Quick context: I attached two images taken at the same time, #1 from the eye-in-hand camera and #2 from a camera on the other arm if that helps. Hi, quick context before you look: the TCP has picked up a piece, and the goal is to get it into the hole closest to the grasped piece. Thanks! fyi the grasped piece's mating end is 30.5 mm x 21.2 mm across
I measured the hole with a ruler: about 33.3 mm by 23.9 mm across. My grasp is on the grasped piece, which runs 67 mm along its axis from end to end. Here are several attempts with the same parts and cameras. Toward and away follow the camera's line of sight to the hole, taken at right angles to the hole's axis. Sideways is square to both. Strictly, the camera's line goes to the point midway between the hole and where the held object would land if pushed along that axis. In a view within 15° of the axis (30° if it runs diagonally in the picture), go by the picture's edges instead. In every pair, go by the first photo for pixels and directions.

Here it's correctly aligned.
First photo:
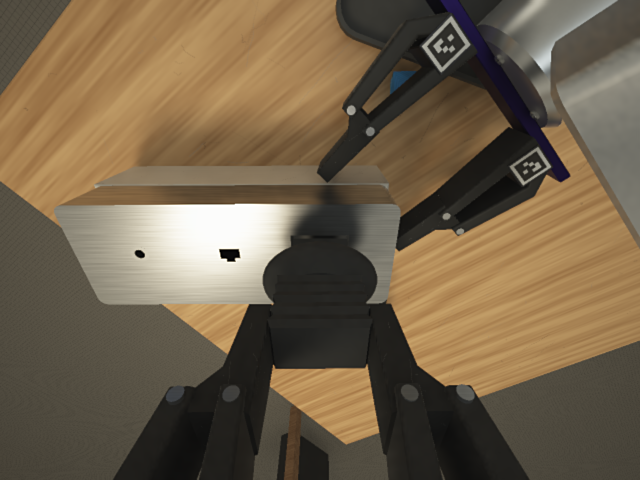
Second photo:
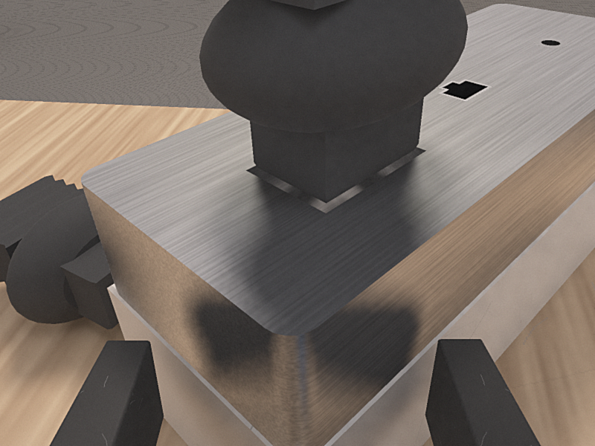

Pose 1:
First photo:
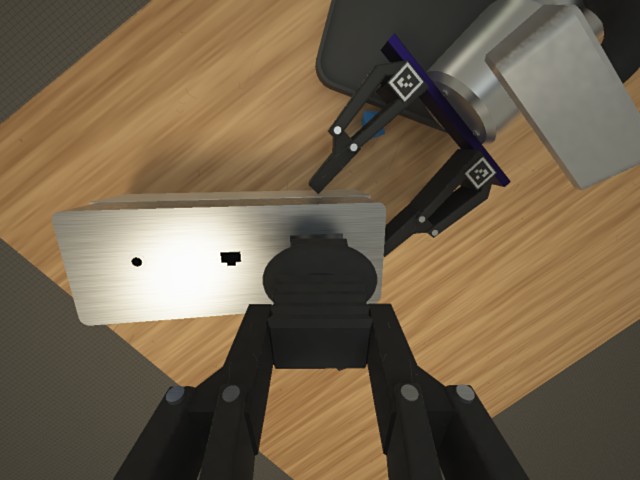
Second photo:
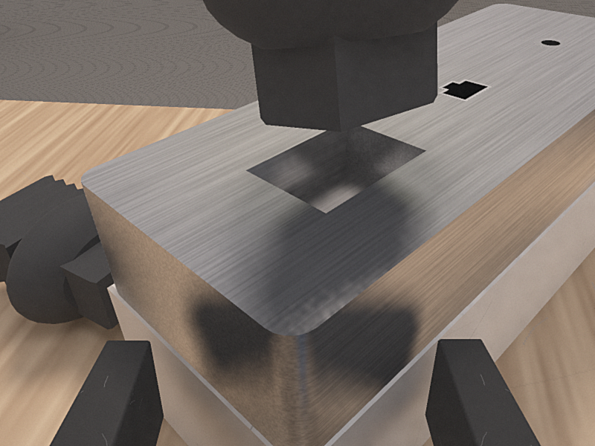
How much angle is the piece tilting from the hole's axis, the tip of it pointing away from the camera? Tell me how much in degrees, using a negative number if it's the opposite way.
-10

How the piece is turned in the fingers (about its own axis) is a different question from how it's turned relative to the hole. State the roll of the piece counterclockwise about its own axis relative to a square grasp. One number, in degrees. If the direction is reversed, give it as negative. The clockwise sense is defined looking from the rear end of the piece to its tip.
0
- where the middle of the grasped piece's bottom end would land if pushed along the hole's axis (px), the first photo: x=317, y=247
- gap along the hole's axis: 12.3 mm

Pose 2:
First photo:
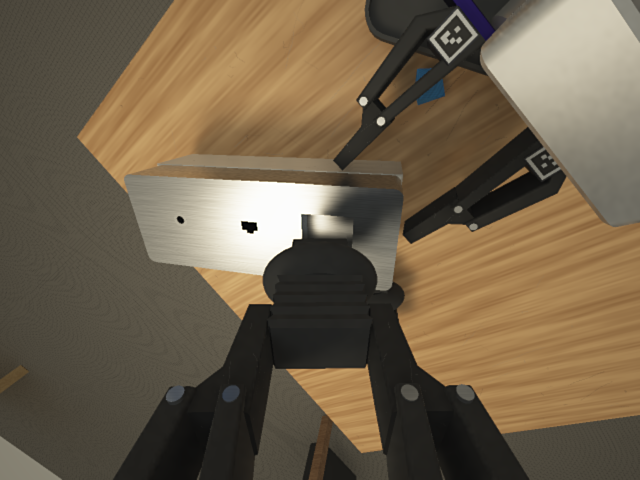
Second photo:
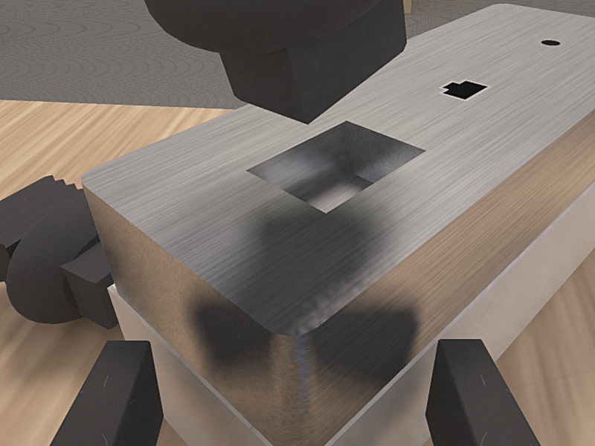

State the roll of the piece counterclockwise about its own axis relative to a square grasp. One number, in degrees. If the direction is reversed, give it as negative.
0
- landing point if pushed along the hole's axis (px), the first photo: x=325, y=240
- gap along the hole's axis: 18.0 mm

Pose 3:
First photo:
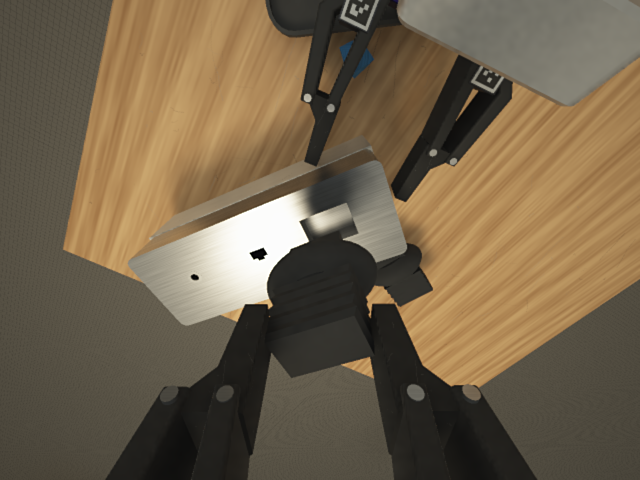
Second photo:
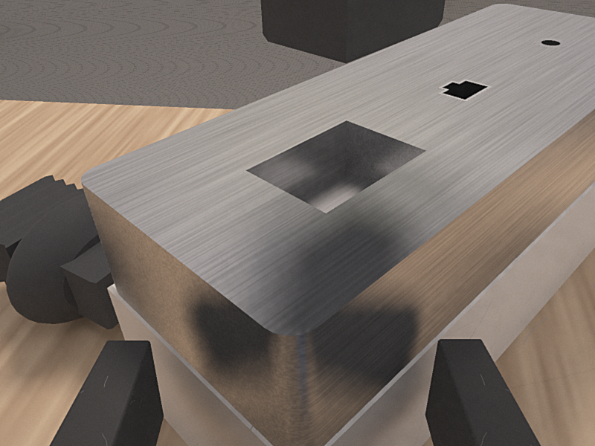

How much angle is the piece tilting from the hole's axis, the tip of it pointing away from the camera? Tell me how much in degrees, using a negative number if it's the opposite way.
0

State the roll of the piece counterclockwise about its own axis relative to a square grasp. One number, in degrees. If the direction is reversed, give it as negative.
23
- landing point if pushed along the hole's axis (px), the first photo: x=321, y=232
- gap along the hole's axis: 25.8 mm

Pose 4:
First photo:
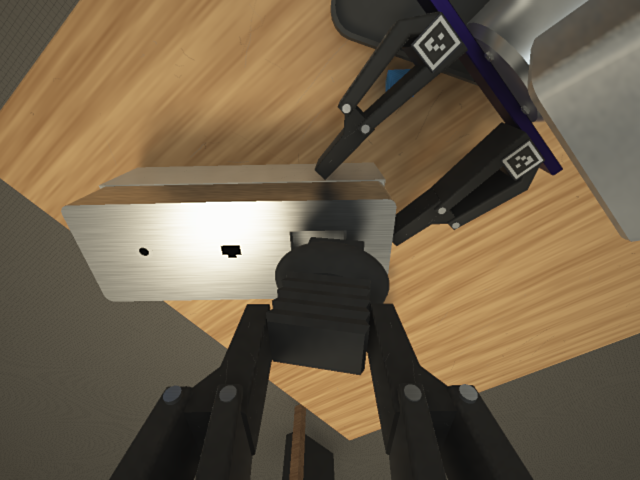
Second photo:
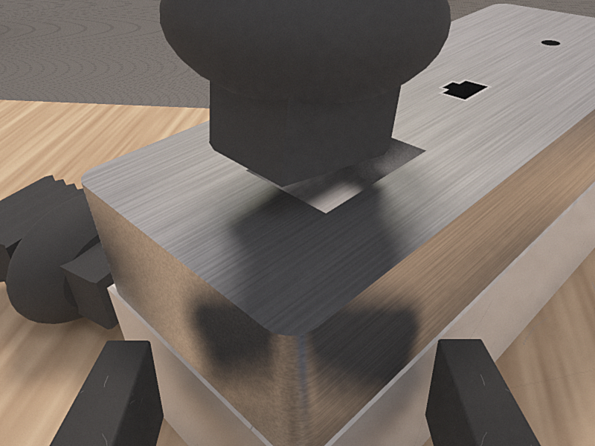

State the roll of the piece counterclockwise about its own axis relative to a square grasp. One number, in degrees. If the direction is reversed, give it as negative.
0
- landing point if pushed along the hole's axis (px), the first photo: x=336, y=248
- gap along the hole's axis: 6.3 mm

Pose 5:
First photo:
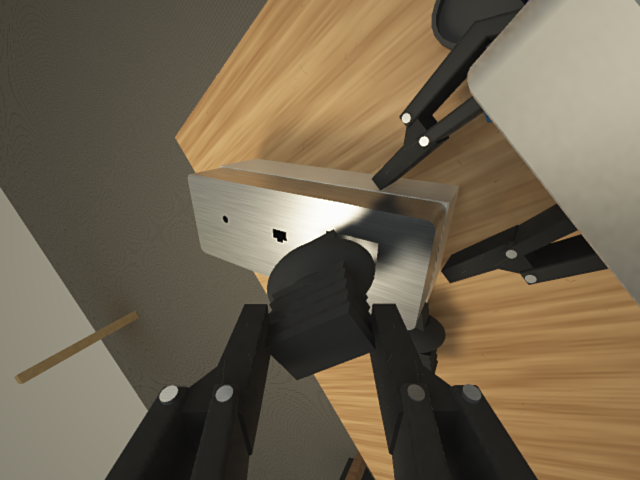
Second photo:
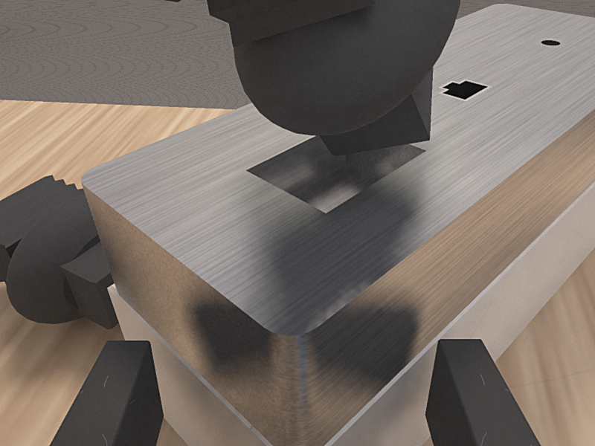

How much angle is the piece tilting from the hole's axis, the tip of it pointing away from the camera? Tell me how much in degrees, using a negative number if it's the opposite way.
18

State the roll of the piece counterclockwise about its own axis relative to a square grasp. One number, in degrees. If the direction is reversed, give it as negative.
30
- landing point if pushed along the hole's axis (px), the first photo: x=328, y=246
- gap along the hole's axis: 10.9 mm
